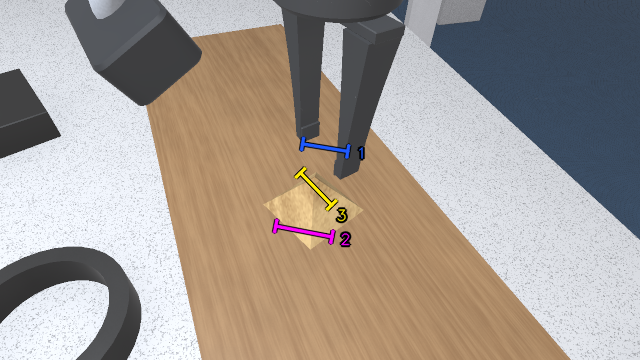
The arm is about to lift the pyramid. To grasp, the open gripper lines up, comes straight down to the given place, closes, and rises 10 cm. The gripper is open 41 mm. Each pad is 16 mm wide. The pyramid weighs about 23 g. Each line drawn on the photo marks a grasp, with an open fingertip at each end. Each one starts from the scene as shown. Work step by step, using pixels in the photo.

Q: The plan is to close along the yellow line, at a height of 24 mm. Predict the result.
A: Open fingertips: (300, 172) and (331, 204)
Way in: clear.
The fingers overlap it by 8 mm from their tips.
They meet a corner or a slope.
That's too steep for friction to hold.
Answer: It slips out of the fingers as they lift.

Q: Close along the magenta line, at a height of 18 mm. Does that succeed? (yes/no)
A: Open fingertips: (275, 226) and (331, 236)
Way in: clear.
Between the pads: nothing. They close 10 mm short of it.
Answer: no
